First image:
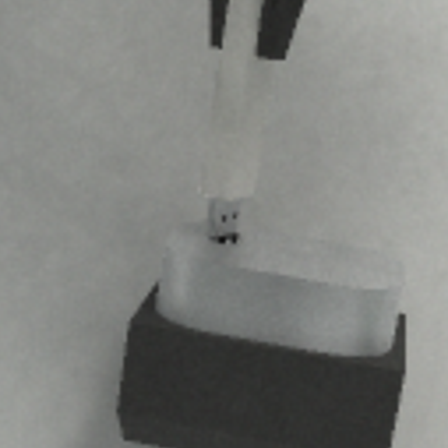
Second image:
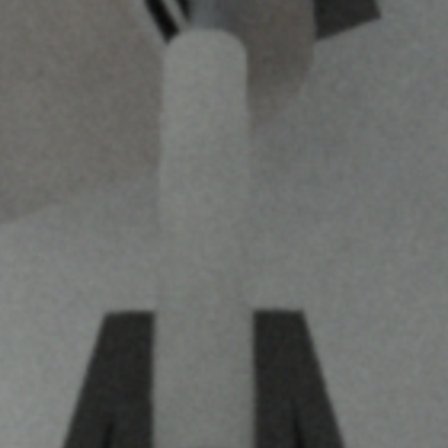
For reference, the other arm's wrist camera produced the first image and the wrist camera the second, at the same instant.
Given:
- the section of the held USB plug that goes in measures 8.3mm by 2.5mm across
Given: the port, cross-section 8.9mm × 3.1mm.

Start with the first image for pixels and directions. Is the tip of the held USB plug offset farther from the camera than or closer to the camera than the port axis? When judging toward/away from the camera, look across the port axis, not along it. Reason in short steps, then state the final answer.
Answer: The first image: tip at x=220, y=234, port at x=228, y=238
The second image: tip at x=205, y=36, port at x=181, y=28
Let g be the gap along the axis, d the offset away from the first image's camera, and s the offset to the right in the first image
s ≈ -1.3 mm
In the first image it looks 0.5 mm out along the axis: 0.97 g + 0.24 d = 0.5
In the second image it looks 0.5 mm out along the axis: 0.58 g + 0.7 d + 0.42 s = 0.5
Solving: g = 0.2 mm, d = 1.3 mm
Answer: Farther
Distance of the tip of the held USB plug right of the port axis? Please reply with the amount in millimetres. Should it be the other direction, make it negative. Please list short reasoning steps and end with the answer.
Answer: Tip at x=220, y=234, port at x=228, y=238
Gap along the axis ≈ 0.1 mm
Pushed straight in, it lands at x=220, y=235
Its miss has a component of 7.8 px left
Scale that way ≈ 5.9 px/mm
Offset = 7.8 / 5.9 = 1.3 mm
Answer: -1.3
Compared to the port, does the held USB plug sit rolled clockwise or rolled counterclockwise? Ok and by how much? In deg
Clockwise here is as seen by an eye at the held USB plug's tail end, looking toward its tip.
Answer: 24° clockwise
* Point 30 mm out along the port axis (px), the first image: x=255, y=64
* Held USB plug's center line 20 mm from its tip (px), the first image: x=238, y=119
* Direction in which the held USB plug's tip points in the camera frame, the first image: [-0.16, 0.98, 0.11]
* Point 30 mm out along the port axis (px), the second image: x=174, y=323
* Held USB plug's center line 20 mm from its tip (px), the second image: x=205, y=220
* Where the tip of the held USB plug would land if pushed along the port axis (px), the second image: x=205, y=34
